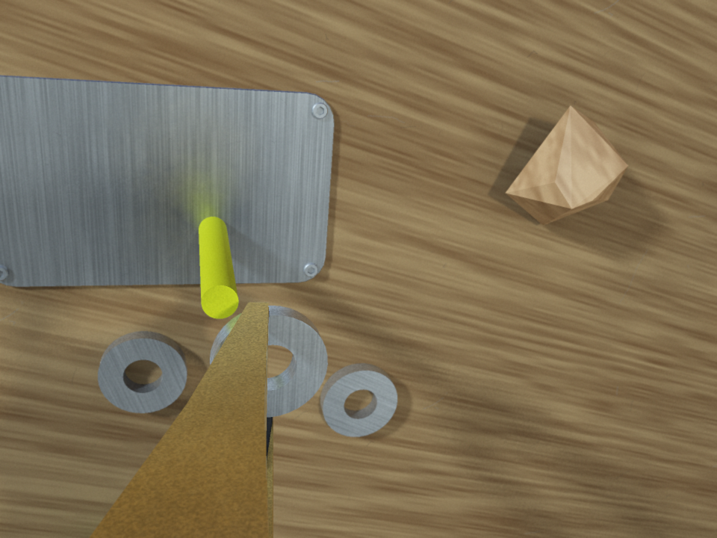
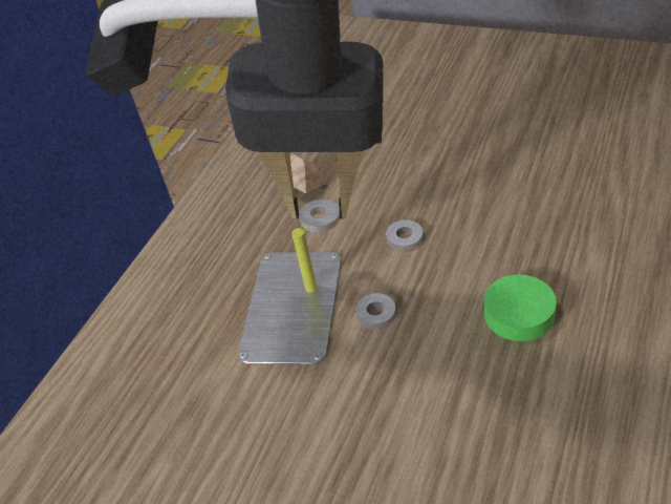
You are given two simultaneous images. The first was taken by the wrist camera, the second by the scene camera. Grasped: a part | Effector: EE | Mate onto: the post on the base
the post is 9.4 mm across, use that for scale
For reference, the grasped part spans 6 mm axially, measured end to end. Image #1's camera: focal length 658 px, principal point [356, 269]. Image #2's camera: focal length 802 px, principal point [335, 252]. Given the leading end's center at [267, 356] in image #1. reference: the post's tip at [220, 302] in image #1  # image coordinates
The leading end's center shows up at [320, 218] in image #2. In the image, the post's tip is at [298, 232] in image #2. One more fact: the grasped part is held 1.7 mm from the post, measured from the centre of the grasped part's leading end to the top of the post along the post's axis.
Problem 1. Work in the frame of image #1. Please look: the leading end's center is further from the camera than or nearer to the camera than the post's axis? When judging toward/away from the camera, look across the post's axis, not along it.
Further
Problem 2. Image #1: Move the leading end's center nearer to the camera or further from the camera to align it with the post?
Nearer
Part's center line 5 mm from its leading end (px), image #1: [270, 365]
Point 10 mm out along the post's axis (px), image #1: [221, 318]
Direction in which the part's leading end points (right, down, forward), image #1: [-0.26, -0.37, 0.89]
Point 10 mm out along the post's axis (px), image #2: [295, 222]
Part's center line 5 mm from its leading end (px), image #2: [319, 213]
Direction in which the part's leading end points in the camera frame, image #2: [0.12, 0.72, 0.68]
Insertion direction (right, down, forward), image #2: [0.14, 0.70, 0.70]
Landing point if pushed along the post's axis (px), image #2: [320, 220]
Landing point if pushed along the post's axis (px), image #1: [266, 353]
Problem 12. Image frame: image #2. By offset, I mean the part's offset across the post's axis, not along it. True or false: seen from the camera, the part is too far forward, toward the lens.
False
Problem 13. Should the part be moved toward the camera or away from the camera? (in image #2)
toward the camera
